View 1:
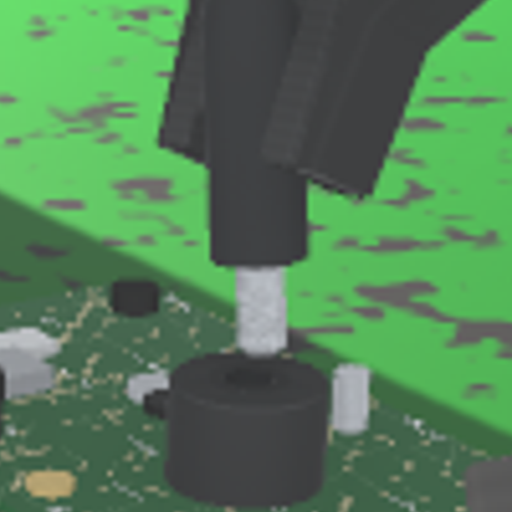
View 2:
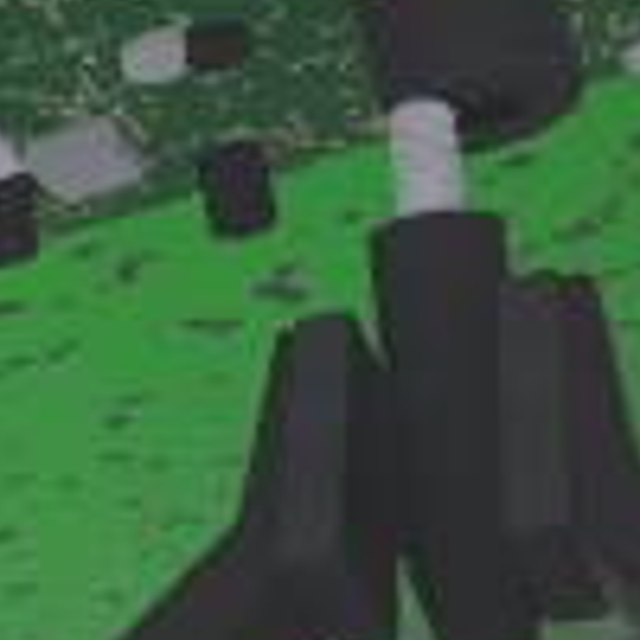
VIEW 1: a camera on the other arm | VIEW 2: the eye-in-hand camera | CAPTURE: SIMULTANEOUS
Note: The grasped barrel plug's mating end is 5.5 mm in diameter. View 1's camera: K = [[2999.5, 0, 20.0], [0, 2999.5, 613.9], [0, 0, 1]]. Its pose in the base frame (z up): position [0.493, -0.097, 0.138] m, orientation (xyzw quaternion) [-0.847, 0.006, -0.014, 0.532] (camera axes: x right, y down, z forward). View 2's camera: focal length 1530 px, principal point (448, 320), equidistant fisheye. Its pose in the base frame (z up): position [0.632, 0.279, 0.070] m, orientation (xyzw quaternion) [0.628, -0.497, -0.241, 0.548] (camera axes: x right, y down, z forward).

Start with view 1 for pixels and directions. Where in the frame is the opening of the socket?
(249, 378)
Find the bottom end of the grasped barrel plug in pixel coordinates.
(263, 351)
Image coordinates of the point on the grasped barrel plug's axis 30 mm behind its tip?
(253, 88)
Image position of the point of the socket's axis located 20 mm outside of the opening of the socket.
(259, 206)
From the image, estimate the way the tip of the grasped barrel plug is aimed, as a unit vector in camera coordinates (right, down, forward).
[0.06, 0.93, 0.35]
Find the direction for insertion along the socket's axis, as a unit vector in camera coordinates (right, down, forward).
[-0.02, 0.90, 0.43]
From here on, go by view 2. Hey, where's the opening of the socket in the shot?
(487, 113)
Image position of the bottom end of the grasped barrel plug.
(418, 107)
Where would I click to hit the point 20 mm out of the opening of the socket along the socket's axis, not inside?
(548, 329)
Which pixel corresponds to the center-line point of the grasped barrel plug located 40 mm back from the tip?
(482, 592)
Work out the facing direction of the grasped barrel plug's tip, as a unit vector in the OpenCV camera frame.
[-0.13, -0.96, 0.25]
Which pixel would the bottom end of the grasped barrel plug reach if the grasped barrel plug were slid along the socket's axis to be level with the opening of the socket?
(417, 103)
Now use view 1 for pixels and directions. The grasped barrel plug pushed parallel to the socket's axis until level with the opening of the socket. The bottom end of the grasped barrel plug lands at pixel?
(262, 354)
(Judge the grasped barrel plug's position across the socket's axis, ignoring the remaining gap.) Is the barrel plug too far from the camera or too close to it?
Too far from the camera, by 8 mm.
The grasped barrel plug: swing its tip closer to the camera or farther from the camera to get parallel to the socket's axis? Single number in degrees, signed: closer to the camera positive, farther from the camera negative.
-5
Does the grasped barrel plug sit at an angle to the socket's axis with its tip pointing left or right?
Right
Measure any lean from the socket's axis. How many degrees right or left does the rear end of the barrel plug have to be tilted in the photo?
5° right.
